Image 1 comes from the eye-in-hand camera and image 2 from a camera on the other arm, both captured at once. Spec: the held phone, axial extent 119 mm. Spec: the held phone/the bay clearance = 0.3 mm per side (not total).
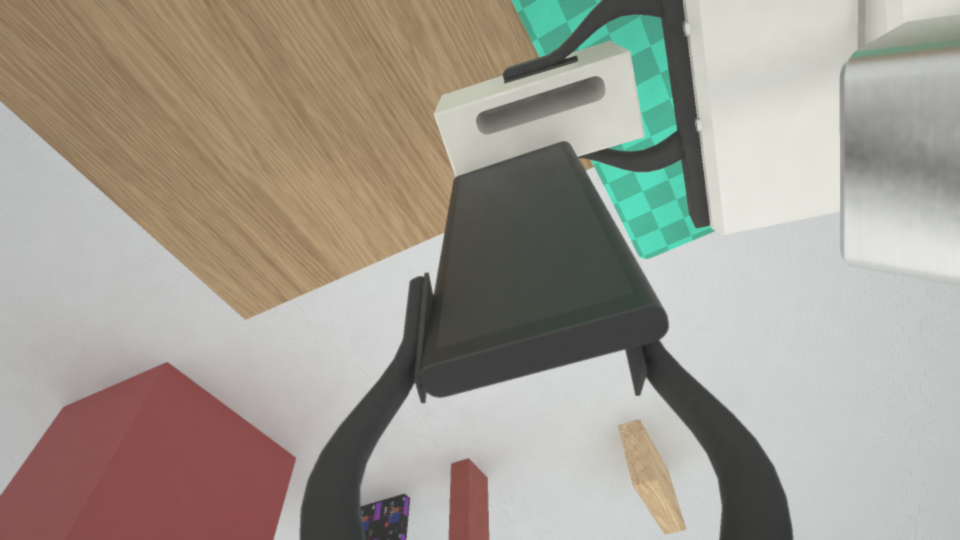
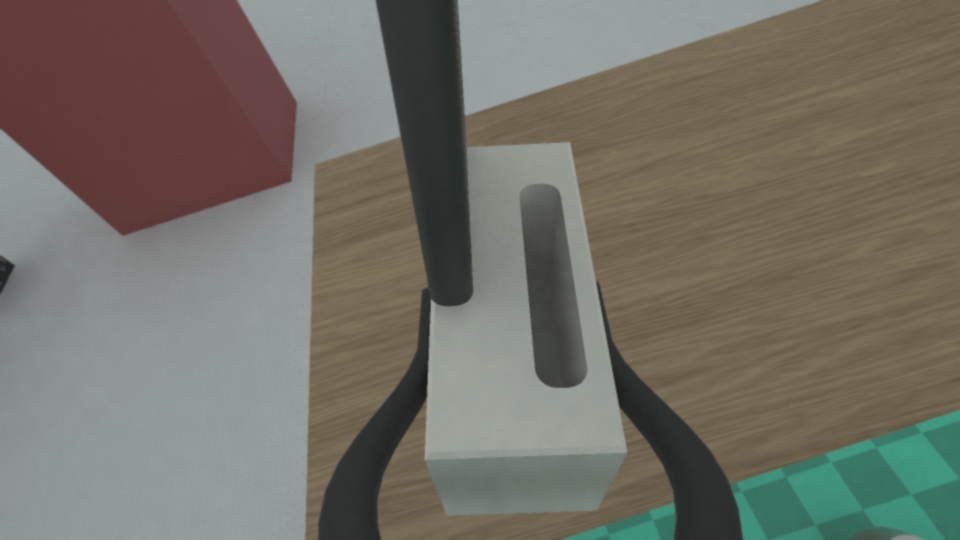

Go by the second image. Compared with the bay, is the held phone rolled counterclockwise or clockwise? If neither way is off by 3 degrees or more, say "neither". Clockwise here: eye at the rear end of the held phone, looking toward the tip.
neither
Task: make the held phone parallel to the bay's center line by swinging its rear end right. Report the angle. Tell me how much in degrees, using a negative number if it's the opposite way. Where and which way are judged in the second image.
-1
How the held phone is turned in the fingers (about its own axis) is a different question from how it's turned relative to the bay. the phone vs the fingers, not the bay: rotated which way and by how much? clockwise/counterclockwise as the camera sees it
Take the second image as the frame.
counterclockwise, 15°
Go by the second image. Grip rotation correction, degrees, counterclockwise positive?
-15°
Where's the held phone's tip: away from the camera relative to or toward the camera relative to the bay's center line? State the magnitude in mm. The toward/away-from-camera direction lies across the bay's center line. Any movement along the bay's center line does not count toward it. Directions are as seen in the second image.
away, 15.5 mm
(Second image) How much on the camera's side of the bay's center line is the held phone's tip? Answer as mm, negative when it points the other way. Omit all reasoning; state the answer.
-15.5
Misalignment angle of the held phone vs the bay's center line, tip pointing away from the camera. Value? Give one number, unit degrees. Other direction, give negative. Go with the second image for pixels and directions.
1
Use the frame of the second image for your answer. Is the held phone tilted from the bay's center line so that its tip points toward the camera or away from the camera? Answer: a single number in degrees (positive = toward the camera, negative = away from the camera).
-1
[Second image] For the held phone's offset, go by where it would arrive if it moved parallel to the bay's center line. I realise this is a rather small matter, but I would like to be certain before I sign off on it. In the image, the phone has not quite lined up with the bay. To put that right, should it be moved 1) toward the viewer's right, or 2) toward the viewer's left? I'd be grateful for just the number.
1
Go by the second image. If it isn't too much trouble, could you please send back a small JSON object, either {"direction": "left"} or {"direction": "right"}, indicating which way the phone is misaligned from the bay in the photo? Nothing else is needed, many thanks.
{"direction": "left"}
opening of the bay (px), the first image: [539, 106]
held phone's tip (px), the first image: [512, 168]
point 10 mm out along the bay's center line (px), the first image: [542, 112]
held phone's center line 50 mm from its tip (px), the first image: [519, 216]
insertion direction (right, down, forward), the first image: [0.02, -0.47, 0.88]
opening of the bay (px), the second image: [549, 271]
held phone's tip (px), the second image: [449, 210]
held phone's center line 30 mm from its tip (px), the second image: [436, 85]
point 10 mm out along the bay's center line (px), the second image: [552, 237]
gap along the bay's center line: 1.3 mm
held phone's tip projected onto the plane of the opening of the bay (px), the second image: [450, 215]
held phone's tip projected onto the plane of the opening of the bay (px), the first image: [512, 167]
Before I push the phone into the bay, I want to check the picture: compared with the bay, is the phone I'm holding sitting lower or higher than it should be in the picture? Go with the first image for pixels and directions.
lower
